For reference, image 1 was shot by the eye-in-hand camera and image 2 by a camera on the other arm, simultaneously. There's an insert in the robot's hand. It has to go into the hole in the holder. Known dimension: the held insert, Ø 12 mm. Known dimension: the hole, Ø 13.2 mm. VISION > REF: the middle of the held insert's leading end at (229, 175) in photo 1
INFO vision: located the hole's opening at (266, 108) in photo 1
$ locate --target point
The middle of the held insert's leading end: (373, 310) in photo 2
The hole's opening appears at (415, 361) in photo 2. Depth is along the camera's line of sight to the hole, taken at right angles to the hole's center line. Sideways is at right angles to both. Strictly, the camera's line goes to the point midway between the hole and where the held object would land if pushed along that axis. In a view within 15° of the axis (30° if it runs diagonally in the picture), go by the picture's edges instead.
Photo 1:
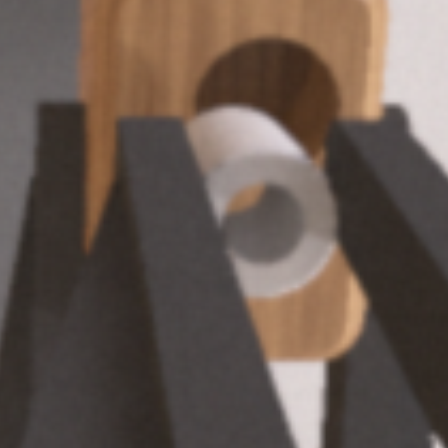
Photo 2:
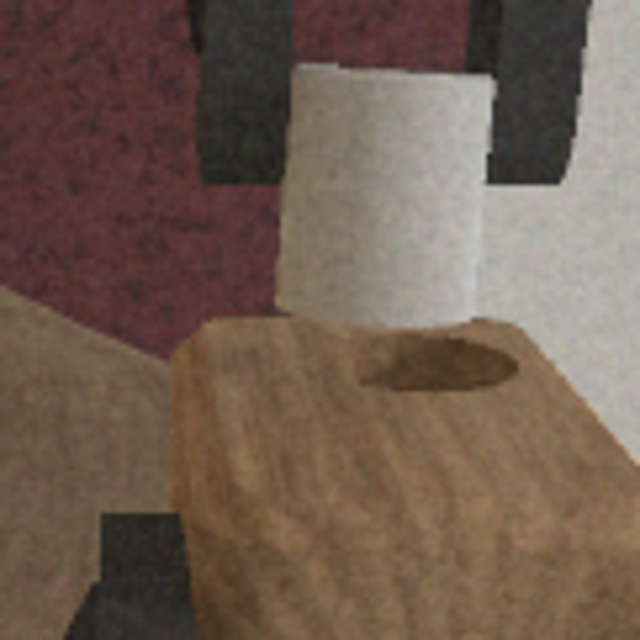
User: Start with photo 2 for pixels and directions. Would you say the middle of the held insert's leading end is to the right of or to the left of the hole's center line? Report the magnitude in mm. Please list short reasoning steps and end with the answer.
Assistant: Leading end at (373, 310), hole at (415, 361)
Gap along the axis ≈ 4.7 mm
Pushed straight in, it lands at (368, 383)
Its miss has a component of 45.5 px to the left
Scale that way ≈ 15.84 px/mm
Offset = 45.5 / 15.84 = 2.9 mm
Answer: 2.9 mm left

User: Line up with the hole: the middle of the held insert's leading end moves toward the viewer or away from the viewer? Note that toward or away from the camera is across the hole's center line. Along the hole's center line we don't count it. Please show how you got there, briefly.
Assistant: Photo 2: leading end at (373, 310), hole at (415, 361)
Photo 1: leading end at (229, 175), hole at (266, 108)
Let g be the gap along the axis, d the offset away from photo 2's camera, and s the offset to the right in photo 2
s ≈ -2.9 mm
In photo 2 it looks 3.0 mm out along the axis: 0.96 g + 0.29 d = 3.0
In photo 1 it looks 3.7 mm out along the axis: 0.35 g - 0.72 d + 0.6 s = 3.7
Solving: g = 4.7 mm, d = -5.3 mm
Answer: away

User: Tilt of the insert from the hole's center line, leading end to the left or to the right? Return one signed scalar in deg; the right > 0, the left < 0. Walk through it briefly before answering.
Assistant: Leading end at (373, 310)
10 mm back along its center line: (386, 145)
If it were straight, that would be at (382, 147)
The difference has a component of 3.3 px to the right
At about 16.88 px/mm, that's 3.3 / 16.88 = 0.2 mm
Its rear end leans asin(0.2 / 10) = 1° that way, so its leading end points to the left
Answer: -1

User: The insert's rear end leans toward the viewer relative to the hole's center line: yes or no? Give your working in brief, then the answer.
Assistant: If it were straight, the insert would be seen about 75° from end-on
It's seen about 81° from end-on
Its rear end leans 81 - 75 = 6° away from the viewer, so its leading end points toward the viewer
Answer: no
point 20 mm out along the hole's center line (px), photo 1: (310, 191)
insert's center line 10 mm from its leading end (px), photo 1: (252, 208)
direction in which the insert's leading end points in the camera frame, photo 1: [-0.03, -0.20, 0.98]
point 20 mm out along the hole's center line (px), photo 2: (437, 47)
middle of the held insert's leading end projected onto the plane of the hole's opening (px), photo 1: (222, 156)
